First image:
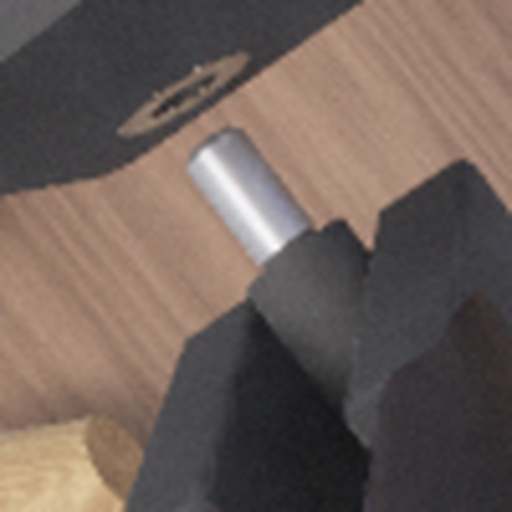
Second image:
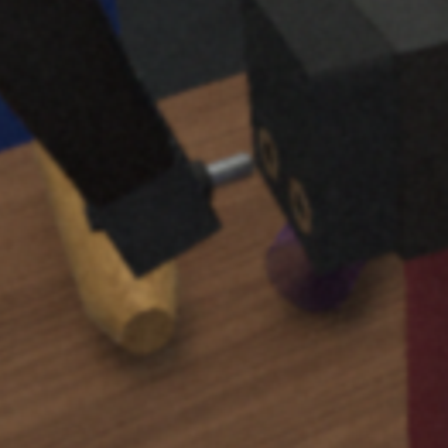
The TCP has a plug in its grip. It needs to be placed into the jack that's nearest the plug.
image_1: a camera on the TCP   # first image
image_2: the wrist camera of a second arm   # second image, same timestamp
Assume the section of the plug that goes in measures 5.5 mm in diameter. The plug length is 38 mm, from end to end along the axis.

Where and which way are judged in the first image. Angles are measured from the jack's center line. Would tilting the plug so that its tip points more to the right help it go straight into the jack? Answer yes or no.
yes

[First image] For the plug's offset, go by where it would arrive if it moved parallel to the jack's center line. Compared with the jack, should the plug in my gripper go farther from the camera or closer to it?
It should go closer to the camera.

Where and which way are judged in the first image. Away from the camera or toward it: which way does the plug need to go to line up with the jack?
toward
